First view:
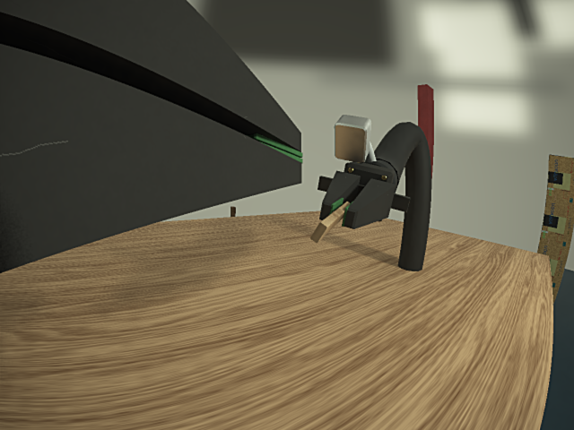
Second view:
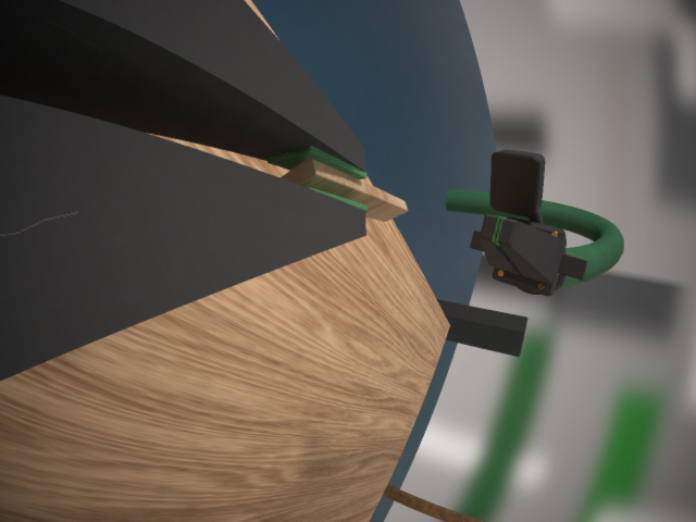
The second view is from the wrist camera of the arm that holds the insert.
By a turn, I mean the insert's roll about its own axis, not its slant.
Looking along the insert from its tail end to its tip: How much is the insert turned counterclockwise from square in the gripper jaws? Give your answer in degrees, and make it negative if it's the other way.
20.5

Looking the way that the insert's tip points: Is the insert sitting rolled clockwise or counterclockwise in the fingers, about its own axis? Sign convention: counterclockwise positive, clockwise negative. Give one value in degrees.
20.5

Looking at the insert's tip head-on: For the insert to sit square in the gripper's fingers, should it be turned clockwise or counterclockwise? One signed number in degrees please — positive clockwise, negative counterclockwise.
-20.5

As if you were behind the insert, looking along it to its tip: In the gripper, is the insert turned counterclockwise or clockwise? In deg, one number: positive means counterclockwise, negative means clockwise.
20.5
